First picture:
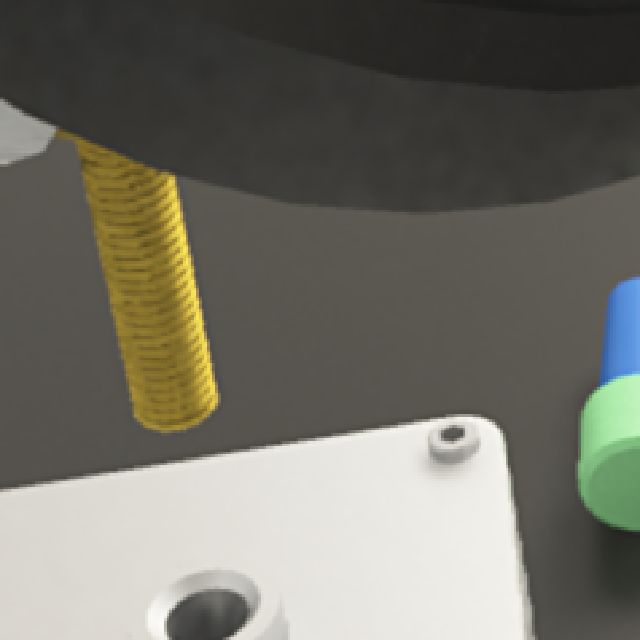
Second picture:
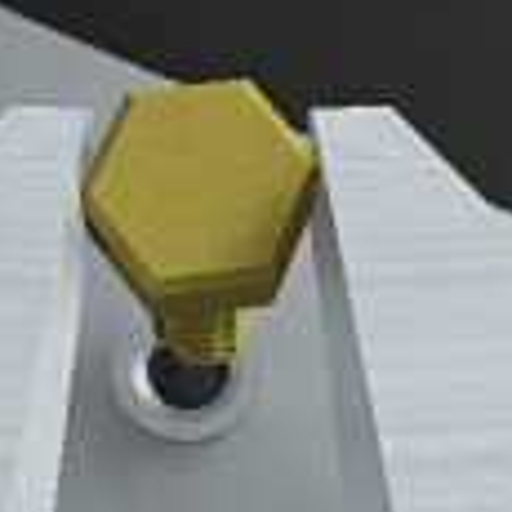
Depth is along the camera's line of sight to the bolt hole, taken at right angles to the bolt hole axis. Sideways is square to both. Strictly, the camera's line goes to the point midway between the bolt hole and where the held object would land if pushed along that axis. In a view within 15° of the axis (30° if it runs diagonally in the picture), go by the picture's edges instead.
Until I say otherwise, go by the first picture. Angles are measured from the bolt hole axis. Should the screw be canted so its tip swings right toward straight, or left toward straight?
Right
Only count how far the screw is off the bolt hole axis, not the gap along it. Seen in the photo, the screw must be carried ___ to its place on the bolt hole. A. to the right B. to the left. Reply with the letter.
B
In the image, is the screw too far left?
No
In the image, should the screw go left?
Yes
